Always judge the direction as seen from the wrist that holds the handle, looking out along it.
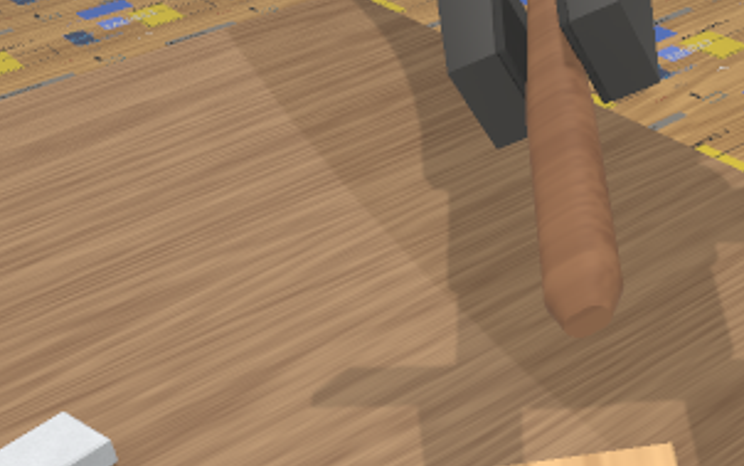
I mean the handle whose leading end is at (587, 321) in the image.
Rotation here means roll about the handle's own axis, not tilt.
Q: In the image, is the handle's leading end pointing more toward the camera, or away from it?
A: toward

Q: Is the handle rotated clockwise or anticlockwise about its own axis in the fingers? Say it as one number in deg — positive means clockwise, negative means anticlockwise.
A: 10

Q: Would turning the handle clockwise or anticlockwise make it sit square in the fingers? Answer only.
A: anticlockwise
